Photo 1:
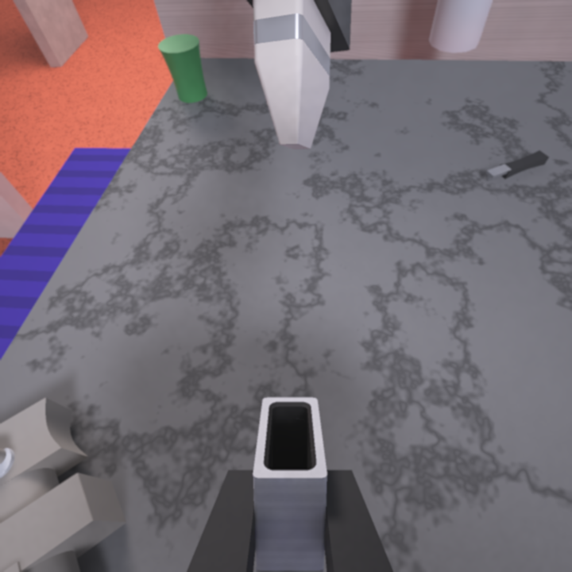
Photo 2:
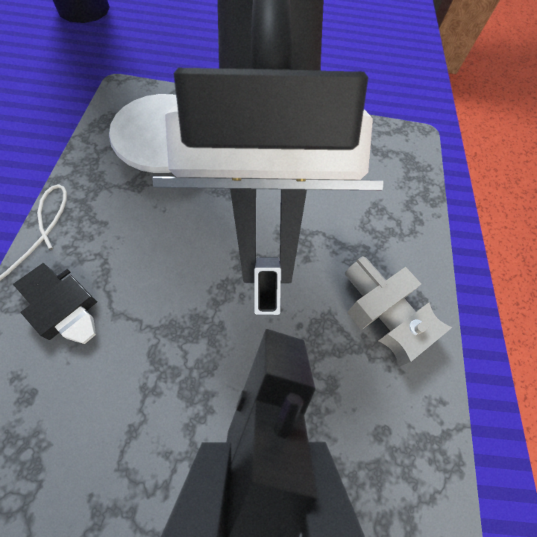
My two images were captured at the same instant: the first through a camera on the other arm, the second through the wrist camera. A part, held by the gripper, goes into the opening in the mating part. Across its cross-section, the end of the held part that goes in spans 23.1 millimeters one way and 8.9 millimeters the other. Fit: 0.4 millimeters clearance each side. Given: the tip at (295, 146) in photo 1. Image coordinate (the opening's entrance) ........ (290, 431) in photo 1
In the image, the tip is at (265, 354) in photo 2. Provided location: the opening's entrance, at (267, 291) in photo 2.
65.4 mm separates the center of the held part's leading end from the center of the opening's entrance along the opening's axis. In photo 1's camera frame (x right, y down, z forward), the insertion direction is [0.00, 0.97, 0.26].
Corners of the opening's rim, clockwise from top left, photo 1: (272, 403), (307, 403), (312, 467), (267, 467)
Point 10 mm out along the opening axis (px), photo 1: (290, 394)
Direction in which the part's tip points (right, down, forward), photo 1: [0.00, 0.97, 0.26]
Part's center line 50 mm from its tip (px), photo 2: (264, 446)
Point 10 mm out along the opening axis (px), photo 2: (267, 297)
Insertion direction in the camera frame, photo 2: [-0.02, -0.27, 0.96]
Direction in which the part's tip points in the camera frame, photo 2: [-0.02, -0.27, 0.96]
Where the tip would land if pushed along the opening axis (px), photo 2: (265, 299)
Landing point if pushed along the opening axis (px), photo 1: (294, 419)
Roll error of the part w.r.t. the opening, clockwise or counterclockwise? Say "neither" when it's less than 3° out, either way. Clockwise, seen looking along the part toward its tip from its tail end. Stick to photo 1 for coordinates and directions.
Clockwise
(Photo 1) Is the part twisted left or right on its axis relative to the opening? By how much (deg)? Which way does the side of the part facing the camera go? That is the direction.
Left, 18°
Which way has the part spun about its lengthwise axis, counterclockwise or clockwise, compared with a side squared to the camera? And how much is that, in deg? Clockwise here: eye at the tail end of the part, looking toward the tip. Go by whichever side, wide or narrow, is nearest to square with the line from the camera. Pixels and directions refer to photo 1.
Clockwise, 17°
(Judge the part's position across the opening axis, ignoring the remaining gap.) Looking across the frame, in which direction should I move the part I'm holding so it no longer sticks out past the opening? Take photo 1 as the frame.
To the left.
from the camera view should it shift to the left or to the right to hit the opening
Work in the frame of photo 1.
to the left
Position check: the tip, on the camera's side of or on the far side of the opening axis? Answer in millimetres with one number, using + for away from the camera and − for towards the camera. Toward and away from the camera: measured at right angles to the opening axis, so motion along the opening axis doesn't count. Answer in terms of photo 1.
+5
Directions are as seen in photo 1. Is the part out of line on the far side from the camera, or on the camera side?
On the far side from the camera, 5 mm.
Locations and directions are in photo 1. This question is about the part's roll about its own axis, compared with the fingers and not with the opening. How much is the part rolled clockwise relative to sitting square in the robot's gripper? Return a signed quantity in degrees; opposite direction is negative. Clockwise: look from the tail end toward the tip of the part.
+18
